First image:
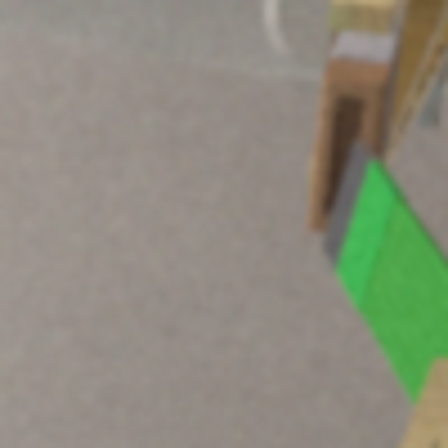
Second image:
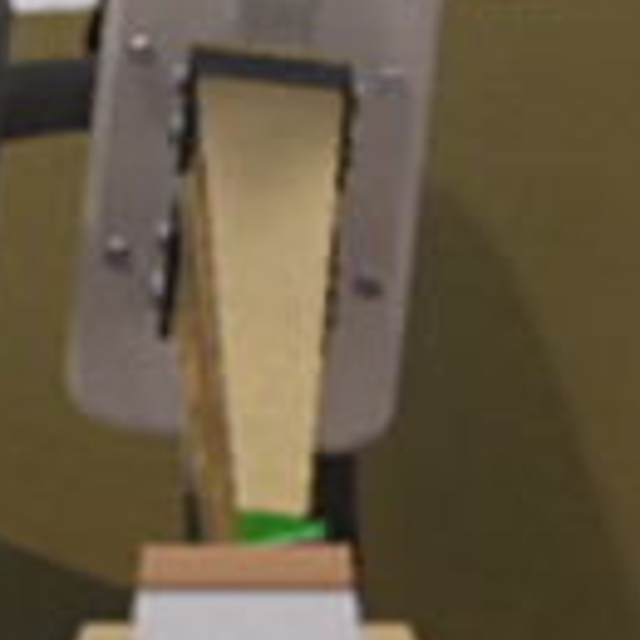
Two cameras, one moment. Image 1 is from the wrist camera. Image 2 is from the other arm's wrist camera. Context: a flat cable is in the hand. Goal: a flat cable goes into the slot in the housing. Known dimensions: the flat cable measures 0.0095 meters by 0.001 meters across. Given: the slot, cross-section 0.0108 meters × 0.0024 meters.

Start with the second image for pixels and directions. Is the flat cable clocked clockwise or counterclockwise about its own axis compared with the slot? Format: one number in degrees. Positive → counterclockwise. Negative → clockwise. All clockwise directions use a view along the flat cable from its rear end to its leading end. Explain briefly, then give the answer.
Across its leading end, its midline runs from (255, 548) to (258, 564)
Matched to the slot, that would run from (257, 547) to (256, 564)
So it's rolled about 12° clockwise
=> -12
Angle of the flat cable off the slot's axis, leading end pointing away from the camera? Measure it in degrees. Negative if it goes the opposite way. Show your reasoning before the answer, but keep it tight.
Leading end at (257, 556)
20 mm back along its center line: (265, 546)
If it were straight, that would be at (255, 433)
The difference has a component of 102.4 px farther from the camera
At about 12.03 px/mm, that's 102.4 / 12.03 = 8.5 mm
Its rear end leans asin(8.5 / 20) = 25° that way, so its leading end points closer to the camera
=> -25
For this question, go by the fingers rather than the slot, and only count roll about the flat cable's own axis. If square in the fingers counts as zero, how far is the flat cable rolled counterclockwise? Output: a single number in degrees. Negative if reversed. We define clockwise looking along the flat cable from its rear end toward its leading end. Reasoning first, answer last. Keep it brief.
Across its leading end, its midline runs from (255, 548) to (258, 564)
Square in the fingers, that would run from (258, 547) to (256, 564)
So it's rolled about 19° clockwise
=> -19
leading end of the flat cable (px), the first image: (344, 193)
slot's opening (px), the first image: (344, 158)
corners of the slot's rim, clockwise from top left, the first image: (338, 96), (365, 99), (351, 220), (324, 217)
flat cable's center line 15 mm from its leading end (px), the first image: (404, 289)
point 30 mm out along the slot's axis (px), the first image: (291, 340)
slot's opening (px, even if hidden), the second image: (246, 584)
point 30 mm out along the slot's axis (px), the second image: (246, 401)
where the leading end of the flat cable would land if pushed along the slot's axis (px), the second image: (257, 594)
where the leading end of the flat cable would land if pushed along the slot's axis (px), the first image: (351, 168)
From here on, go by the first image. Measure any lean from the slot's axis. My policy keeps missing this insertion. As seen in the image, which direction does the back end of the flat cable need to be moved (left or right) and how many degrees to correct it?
Left, 25 degrees
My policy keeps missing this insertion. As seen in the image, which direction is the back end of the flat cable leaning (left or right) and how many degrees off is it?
Right, 25 degrees
